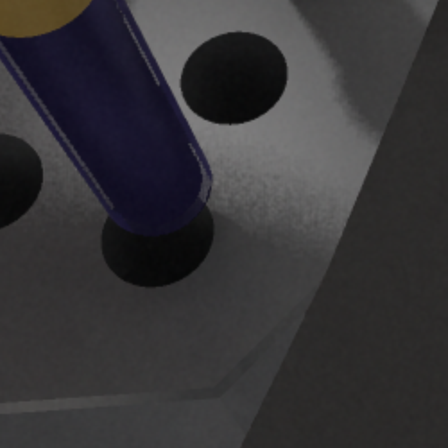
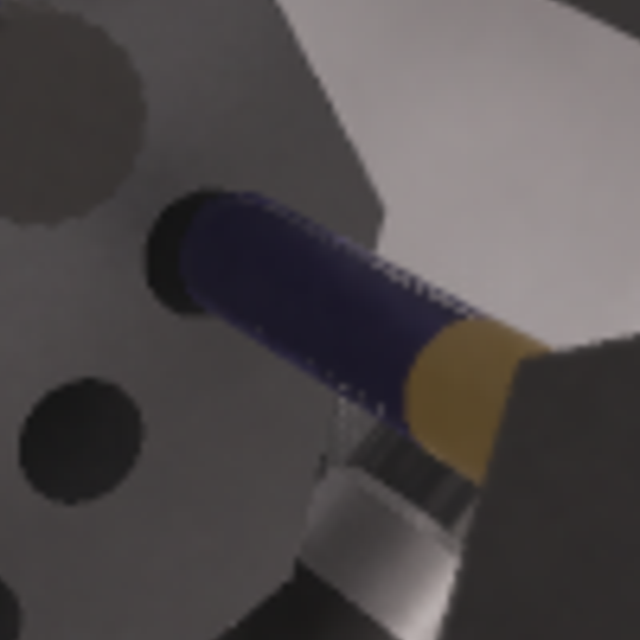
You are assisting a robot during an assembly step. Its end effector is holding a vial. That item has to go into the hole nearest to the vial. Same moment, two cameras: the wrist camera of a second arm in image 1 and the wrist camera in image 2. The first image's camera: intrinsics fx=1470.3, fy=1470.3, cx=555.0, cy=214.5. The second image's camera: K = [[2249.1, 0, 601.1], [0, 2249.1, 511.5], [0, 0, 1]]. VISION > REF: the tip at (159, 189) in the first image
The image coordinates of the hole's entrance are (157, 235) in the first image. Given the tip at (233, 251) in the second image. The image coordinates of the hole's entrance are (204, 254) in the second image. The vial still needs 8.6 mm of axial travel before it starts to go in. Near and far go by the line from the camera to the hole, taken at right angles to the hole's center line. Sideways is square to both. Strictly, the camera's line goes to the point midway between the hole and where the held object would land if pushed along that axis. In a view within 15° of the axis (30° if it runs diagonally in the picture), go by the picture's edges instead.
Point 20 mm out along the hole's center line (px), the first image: (109, 159)
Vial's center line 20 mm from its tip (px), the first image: (108, 105)
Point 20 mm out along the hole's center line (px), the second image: (298, 309)
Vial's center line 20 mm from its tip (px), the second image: (333, 309)
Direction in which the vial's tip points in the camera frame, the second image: [-0.58, -0.35, 0.73]
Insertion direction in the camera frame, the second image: [-0.58, -0.35, 0.74]
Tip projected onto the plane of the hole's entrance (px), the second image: (194, 229)
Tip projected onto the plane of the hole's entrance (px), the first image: (178, 220)
